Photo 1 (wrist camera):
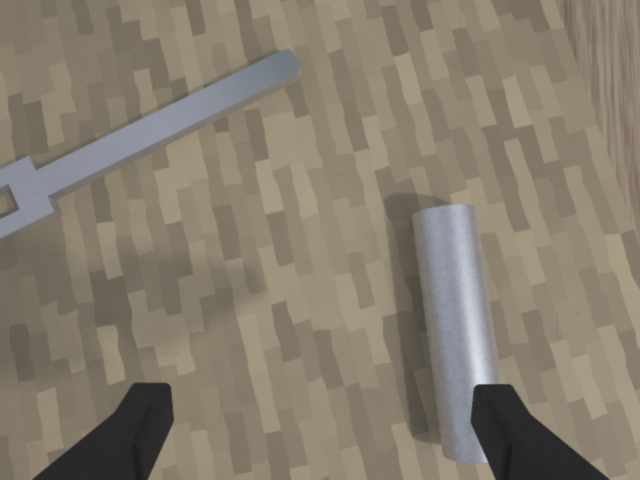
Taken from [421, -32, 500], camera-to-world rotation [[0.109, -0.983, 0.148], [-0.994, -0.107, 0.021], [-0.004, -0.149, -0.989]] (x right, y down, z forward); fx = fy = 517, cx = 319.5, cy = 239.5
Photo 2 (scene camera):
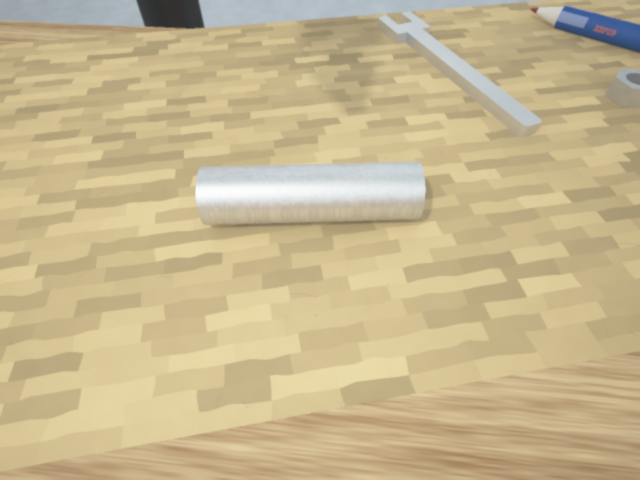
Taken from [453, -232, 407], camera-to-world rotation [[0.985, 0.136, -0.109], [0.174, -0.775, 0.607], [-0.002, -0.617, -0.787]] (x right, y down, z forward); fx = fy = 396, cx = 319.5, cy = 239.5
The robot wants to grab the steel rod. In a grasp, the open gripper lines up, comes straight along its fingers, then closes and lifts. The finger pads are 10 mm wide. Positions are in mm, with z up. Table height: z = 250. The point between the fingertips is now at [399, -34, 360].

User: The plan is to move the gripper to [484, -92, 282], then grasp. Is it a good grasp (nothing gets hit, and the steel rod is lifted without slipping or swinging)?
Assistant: No

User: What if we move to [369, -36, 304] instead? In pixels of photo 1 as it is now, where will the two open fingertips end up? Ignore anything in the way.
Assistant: [210, 466] and [427, 467]
